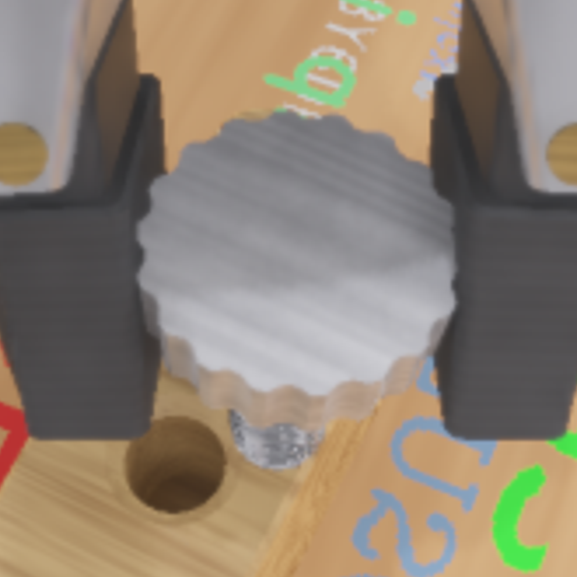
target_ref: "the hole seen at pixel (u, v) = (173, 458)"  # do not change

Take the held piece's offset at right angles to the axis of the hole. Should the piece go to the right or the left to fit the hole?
It should go to the left.

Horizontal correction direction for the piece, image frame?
left

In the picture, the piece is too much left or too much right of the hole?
Too much right

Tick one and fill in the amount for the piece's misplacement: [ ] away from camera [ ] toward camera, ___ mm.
Away from camera, 2.1 mm

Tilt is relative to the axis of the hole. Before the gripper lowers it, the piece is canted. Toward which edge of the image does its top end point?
Right
